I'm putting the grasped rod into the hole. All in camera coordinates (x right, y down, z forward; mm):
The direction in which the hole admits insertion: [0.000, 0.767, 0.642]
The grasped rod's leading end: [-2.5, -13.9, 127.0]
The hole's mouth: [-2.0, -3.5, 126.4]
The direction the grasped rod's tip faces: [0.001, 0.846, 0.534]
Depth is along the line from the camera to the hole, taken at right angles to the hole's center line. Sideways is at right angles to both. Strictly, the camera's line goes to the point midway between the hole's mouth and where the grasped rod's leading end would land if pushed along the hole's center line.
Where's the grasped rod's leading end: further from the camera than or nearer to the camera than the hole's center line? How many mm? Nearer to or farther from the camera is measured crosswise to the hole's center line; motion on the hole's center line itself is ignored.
further, 7.1 mm
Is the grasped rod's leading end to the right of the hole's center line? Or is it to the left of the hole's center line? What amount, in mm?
left, 0.3 mm
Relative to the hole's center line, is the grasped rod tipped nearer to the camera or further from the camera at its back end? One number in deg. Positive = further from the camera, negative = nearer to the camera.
8
